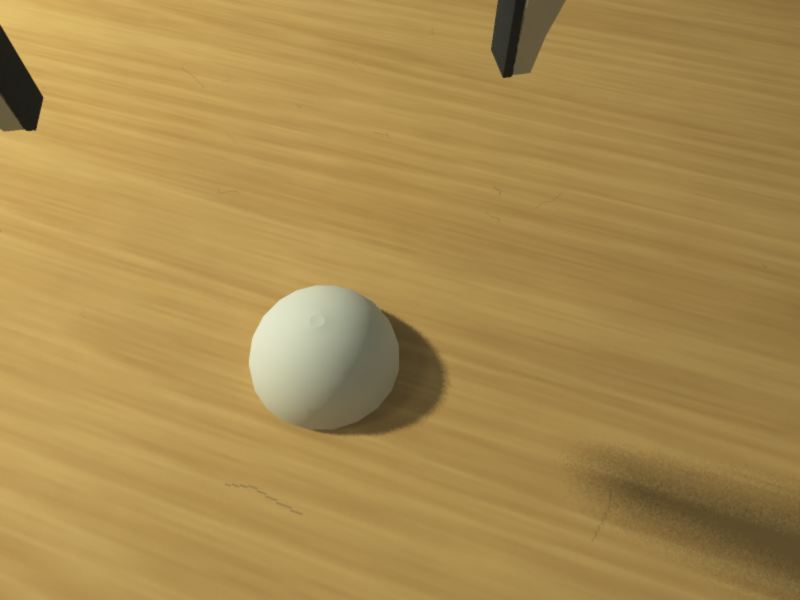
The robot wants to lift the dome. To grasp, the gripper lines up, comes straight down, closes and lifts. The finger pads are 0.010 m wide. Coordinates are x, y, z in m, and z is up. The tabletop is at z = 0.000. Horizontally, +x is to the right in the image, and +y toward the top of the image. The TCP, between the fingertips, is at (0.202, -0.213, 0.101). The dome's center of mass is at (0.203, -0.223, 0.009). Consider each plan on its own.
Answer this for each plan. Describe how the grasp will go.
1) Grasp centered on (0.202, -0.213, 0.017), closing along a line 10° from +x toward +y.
It slips out of the fingers as they lift.
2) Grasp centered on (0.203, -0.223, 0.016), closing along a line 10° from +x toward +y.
It slips out of the fingers as they lift.
